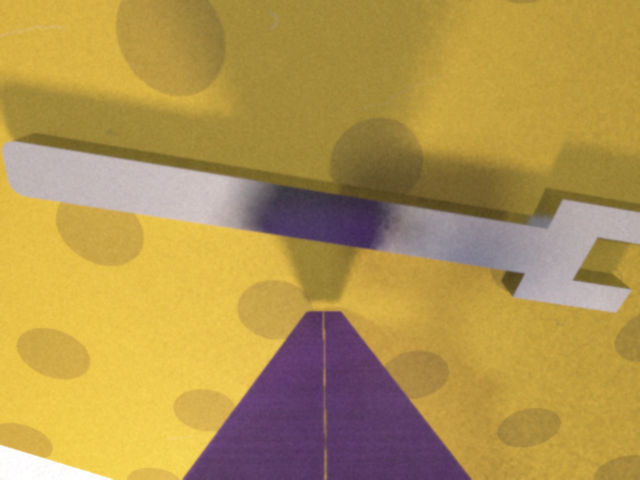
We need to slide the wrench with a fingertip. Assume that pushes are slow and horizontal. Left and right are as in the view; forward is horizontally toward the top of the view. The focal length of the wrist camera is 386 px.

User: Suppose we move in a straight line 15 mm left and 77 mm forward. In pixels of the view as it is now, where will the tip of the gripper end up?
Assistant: (259, 53)

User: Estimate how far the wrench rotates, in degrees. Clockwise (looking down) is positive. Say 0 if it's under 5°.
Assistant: 29

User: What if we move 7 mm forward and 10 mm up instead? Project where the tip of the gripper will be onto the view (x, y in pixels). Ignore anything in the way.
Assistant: (324, 320)
